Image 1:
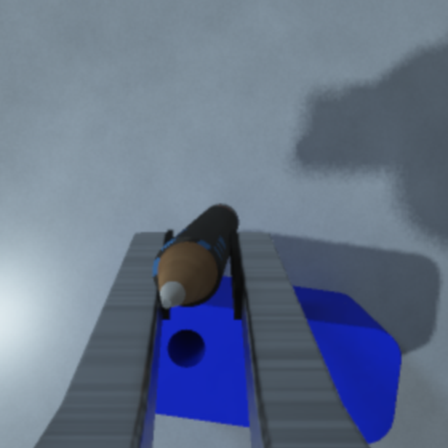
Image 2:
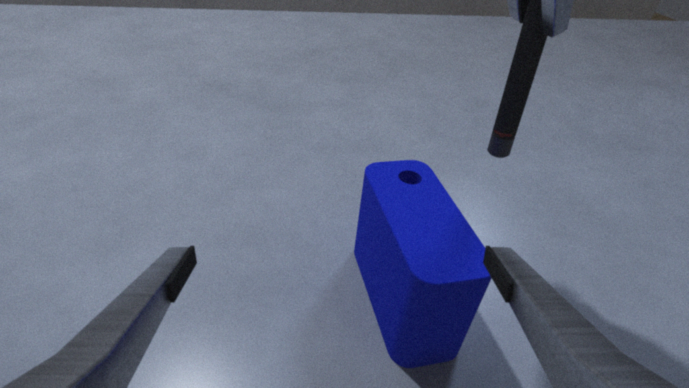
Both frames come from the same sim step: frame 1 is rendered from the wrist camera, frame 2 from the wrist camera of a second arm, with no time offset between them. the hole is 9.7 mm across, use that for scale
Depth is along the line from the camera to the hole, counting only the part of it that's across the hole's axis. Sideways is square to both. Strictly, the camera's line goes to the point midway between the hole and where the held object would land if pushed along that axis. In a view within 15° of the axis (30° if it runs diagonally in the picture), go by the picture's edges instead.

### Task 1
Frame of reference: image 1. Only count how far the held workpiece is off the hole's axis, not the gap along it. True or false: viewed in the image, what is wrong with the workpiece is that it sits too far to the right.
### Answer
True

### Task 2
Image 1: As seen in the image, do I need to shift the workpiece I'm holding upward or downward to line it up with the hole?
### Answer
downward

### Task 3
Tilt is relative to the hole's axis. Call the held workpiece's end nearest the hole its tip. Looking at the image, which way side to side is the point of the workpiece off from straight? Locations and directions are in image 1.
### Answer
Right

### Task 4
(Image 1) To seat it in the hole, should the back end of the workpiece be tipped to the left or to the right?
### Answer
right

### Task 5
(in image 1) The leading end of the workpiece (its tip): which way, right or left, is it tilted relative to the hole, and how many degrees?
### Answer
Right, 3.8°
